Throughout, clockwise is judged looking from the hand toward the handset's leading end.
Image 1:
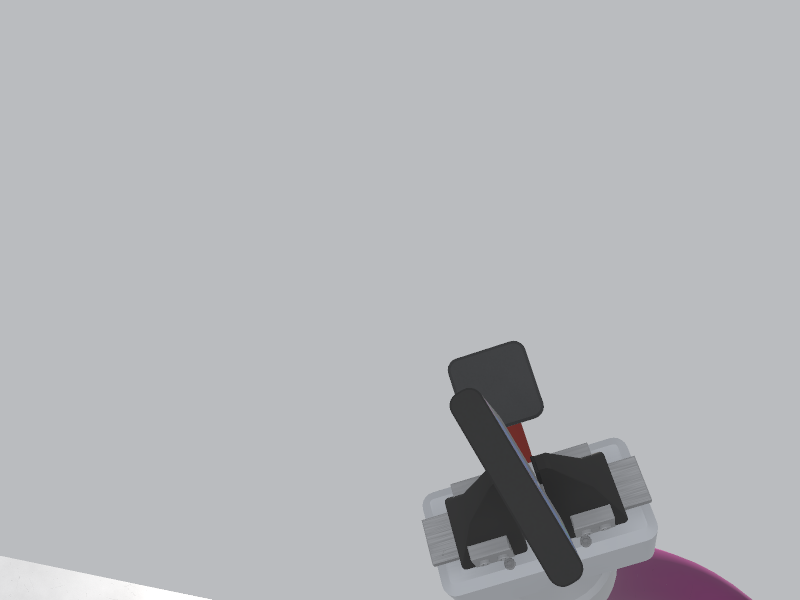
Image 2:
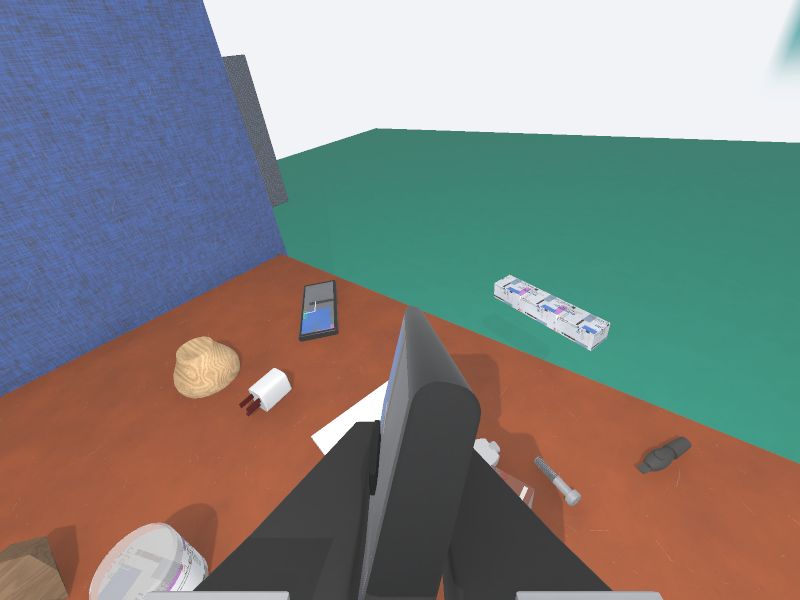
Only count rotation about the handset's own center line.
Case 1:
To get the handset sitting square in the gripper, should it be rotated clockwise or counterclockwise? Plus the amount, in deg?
Counterclockwise, 13°

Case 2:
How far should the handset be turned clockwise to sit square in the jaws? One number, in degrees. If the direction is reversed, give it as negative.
-13

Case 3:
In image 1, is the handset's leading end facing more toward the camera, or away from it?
Toward
